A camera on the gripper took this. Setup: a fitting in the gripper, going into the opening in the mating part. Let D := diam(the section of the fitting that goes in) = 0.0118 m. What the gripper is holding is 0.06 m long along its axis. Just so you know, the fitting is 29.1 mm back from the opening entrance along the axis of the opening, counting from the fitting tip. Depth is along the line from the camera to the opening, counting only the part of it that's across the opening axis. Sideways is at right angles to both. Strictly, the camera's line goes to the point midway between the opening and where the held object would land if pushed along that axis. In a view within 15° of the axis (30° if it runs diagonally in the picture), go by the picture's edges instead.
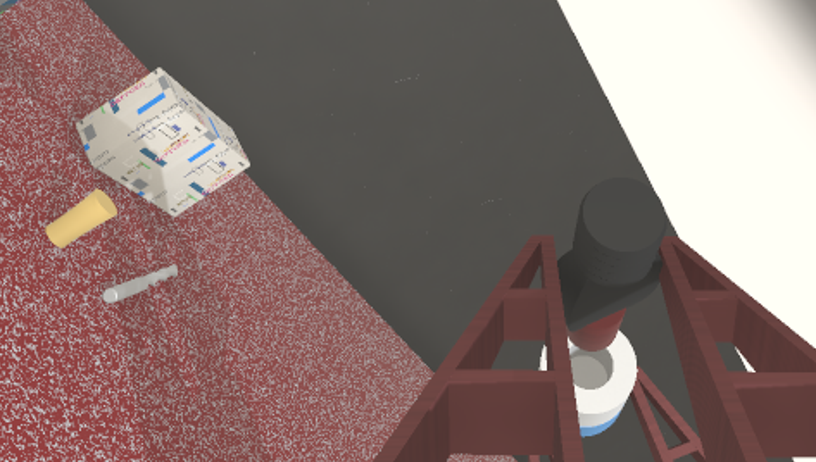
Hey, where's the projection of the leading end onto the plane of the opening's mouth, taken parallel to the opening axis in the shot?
(580, 362)
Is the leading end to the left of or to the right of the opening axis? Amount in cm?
Left, 0.22 cm
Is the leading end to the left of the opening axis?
Yes
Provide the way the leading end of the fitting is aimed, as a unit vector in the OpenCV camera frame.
[0.01, 0.51, 0.86]
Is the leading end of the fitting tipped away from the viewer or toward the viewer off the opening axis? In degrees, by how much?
0 deg
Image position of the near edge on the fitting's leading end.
(583, 349)
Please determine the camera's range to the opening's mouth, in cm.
23.2 cm
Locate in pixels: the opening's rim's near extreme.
(581, 388)
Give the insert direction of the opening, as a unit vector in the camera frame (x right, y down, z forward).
[0.01, 0.51, 0.86]
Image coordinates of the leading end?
(590, 326)
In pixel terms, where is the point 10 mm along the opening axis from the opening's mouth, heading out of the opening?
(592, 353)
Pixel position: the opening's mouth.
(588, 364)
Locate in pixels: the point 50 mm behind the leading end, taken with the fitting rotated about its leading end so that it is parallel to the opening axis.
(617, 237)
